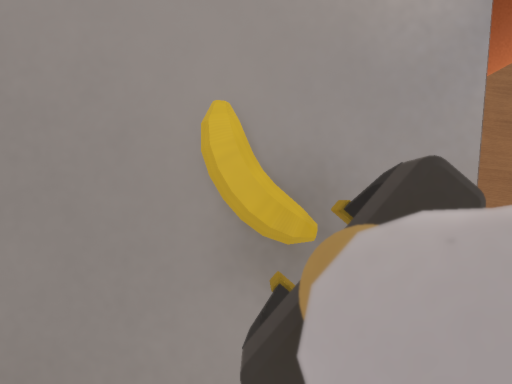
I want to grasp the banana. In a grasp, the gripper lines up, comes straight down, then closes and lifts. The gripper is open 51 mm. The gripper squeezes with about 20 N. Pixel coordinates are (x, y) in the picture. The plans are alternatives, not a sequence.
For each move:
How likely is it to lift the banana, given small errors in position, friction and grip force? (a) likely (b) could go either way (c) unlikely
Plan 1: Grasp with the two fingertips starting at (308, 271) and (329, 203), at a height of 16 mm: c
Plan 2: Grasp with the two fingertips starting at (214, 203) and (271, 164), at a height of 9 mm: a
